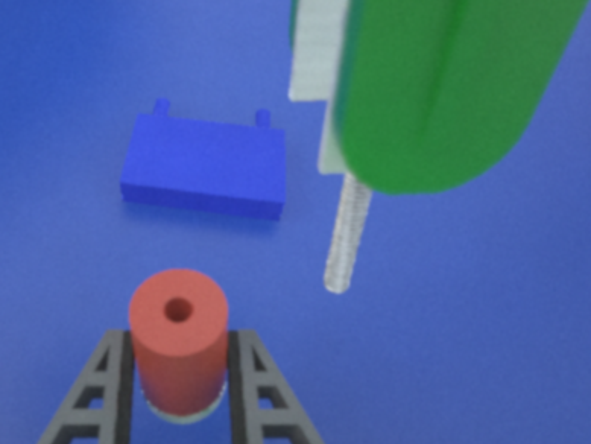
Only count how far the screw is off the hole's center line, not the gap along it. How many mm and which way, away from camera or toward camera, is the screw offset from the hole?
8 mm away from the camera.

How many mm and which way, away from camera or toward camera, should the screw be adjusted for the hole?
8 mm toward the camera.

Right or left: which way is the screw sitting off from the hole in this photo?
right

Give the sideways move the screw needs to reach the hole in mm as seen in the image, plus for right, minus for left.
-31 mm

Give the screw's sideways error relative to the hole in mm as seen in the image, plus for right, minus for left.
+31 mm
